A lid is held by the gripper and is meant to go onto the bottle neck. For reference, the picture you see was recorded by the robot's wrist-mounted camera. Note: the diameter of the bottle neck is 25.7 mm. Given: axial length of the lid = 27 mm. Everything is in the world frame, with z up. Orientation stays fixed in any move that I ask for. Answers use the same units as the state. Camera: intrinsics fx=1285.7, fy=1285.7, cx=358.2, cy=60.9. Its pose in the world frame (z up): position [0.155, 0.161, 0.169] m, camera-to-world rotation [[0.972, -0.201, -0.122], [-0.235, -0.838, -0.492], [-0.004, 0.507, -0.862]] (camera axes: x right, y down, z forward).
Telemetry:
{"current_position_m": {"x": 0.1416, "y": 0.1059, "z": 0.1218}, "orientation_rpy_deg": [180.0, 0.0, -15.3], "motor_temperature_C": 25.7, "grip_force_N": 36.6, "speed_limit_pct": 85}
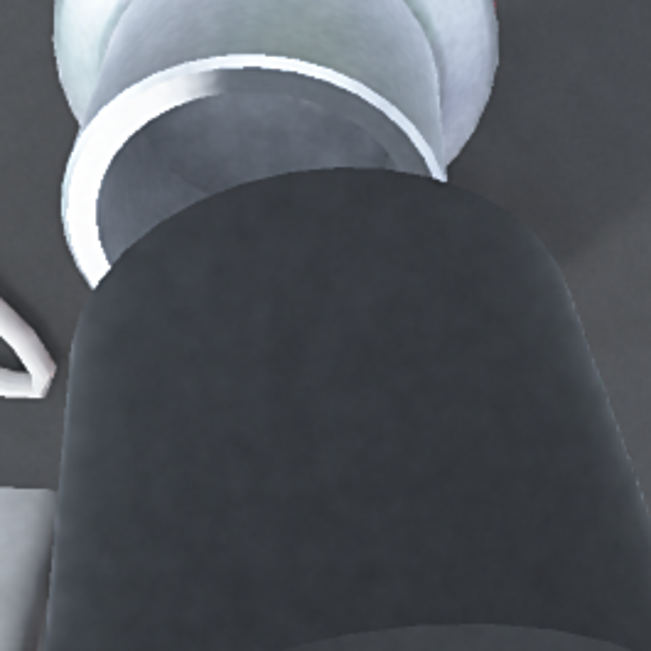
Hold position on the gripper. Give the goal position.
{"x": 0.1416, "y": 0.1059, "z": 0.1218}
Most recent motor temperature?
25.7 C
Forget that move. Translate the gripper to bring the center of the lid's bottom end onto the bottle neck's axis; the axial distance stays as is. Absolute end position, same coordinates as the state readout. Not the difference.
{"x": 0.1373, "y": 0.1093, "z": 0.1218}
